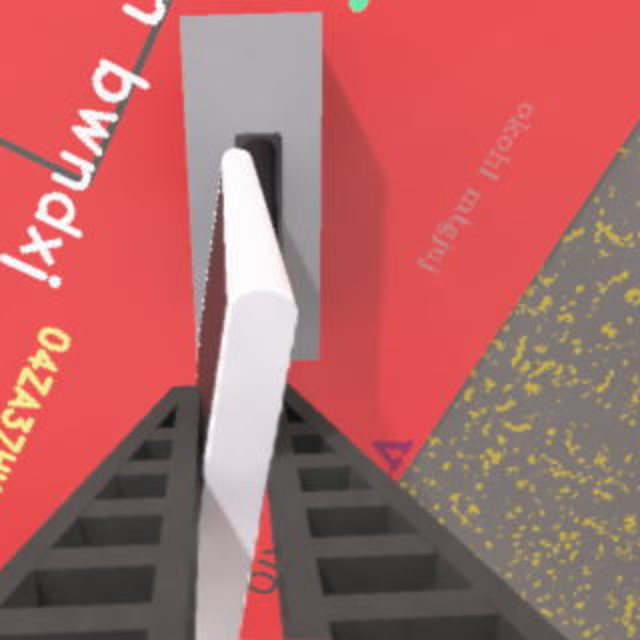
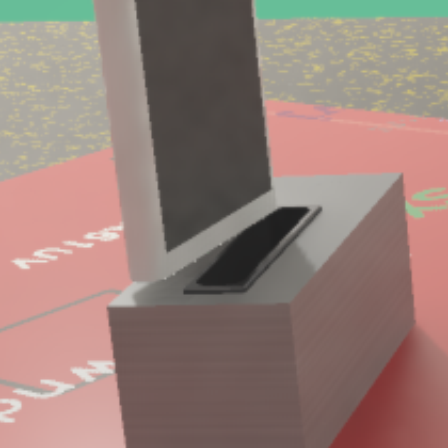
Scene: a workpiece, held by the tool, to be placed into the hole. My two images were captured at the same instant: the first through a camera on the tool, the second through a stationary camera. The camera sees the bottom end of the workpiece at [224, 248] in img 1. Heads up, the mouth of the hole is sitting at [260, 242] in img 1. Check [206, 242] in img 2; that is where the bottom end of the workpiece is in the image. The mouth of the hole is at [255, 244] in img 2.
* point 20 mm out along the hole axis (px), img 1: [264, 261]
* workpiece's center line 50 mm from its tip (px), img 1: [226, 304]
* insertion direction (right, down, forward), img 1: [-0.03, -0.34, 0.94]
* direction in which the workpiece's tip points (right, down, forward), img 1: [-0.03, -0.34, 0.94]
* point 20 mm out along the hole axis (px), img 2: [245, 151]
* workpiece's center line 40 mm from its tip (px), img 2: [184, 54]
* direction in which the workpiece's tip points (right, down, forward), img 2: [0.09, 0.93, 0.37]
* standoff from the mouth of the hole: 0.9 mm
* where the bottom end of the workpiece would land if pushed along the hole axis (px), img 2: [206, 246]
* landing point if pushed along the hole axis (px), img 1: [224, 248]

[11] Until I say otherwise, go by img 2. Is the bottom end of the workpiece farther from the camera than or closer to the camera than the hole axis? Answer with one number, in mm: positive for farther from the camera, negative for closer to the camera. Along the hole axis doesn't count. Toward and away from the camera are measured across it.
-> 2.1

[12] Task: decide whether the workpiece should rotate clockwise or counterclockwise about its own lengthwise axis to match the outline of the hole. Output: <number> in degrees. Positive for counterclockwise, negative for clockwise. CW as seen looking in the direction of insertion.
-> 10

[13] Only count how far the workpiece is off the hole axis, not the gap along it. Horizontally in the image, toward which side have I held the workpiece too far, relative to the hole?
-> The left.

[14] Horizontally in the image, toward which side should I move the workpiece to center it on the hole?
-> The right.

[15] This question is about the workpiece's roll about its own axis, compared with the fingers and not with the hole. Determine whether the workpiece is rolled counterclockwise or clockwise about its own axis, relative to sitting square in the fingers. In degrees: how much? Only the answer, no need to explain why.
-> clockwise, 10°
